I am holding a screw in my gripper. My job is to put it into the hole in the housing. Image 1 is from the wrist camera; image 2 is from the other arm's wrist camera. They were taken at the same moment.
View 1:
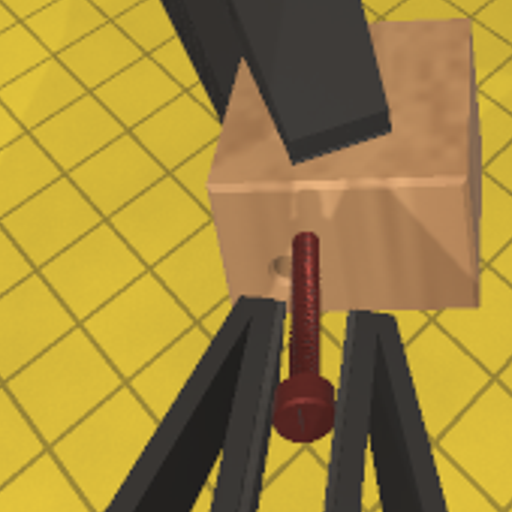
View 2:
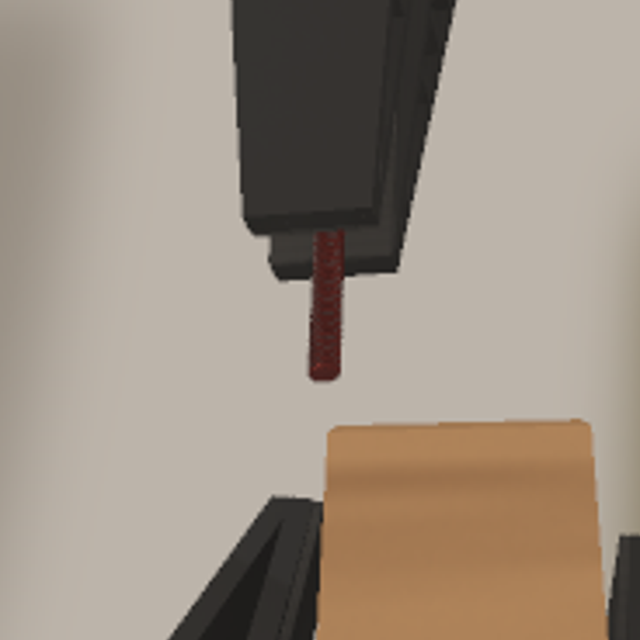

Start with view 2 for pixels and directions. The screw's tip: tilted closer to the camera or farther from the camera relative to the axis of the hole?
closer
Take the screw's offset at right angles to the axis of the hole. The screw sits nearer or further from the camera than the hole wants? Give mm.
Further, 4.4 mm.
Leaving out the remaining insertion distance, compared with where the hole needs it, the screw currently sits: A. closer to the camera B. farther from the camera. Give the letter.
B
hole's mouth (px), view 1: (289, 271)
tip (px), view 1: (305, 241)
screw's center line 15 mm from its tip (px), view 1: (304, 368)
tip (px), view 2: (324, 375)
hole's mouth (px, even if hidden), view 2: (488, 452)
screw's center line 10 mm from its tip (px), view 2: (328, 274)
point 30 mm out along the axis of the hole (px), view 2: (479, 130)
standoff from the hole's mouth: 8.4 mm
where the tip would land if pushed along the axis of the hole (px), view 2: (318, 476)
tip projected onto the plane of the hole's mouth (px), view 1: (316, 180)
